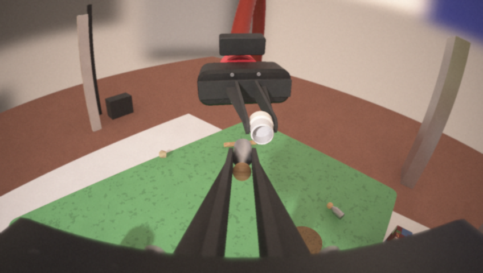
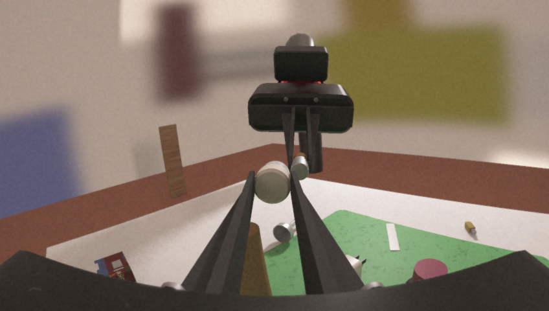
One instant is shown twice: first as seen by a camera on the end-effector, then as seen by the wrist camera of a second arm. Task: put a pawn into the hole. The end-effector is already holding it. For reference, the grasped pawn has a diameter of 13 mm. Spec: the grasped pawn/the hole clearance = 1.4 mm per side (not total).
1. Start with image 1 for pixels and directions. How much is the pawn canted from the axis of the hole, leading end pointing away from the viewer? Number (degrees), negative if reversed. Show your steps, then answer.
If it were straight, the pawn would be seen about 32° from end-on
It's seen about 30° from end-on
Its tail end leans 32 - 30 = 2° toward the viewer, so its leading end points away from the viewer
Final answer: 2
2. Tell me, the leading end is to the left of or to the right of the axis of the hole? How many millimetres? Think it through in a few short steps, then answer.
Leading end at (242,145), hole at (262,134)
Gap along the axis ≈ 13.4 mm
Pushed straight in, it lands at (242,137)
Its miss has a component of 19.7 px to the left
Scale that way ≈ 1.27 px/mm
Offset = 19.7 / 1.27 = 15.5 mm
Final answer: Left, 15.5 mm
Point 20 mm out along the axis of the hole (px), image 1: (264,148)
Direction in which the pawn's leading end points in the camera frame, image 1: [0.03, -0.47, 0.88]
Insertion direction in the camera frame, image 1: [0.01, -0.49, 0.87]
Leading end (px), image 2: (299,171)
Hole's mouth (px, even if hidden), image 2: (275,174)
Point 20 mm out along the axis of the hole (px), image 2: (278,166)
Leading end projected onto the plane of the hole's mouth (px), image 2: (299,178)
